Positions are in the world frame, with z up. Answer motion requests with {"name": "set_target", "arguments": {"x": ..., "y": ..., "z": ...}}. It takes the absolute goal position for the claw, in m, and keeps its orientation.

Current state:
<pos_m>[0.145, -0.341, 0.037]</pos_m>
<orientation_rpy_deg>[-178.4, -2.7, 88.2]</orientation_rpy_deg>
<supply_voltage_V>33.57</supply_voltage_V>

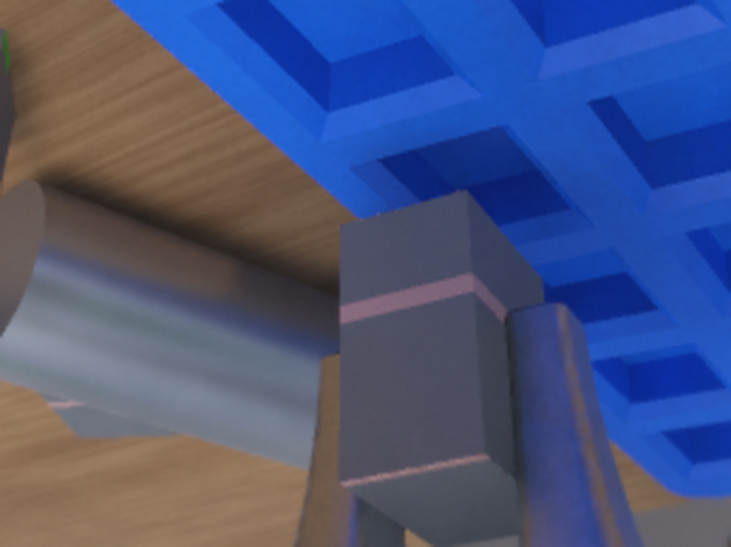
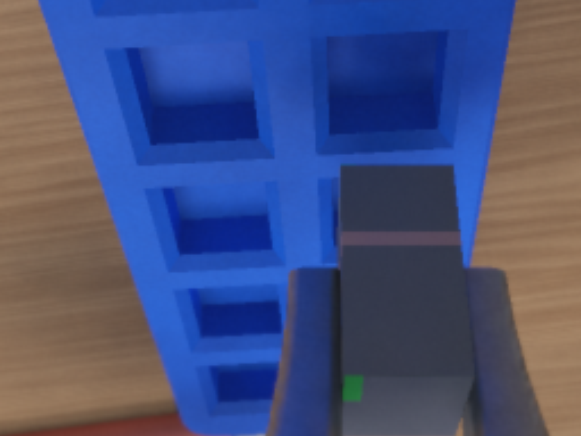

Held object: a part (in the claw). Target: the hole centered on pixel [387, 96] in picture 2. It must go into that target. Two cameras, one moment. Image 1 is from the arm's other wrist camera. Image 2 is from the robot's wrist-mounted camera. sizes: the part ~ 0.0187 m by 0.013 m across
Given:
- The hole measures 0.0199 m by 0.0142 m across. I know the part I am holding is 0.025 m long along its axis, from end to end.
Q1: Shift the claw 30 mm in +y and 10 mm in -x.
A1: {"name": "set_target", "arguments": {"x": 0.135, "y": -0.311, "z": 0.037}}

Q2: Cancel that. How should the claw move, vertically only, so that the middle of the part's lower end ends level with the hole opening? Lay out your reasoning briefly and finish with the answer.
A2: Now at [0.145, -0.341, 0.037]
Move by [0.000, 0.000, -0.010]
x: 0.145 + 0.000 = 0.145
y: -0.341 + 0.000 = -0.341
z: 0.037 - 0.010 = 0.027
=> {"name": "set_target", "arguments": {"x": 0.145, "y": -0.341, "z": 0.027}}
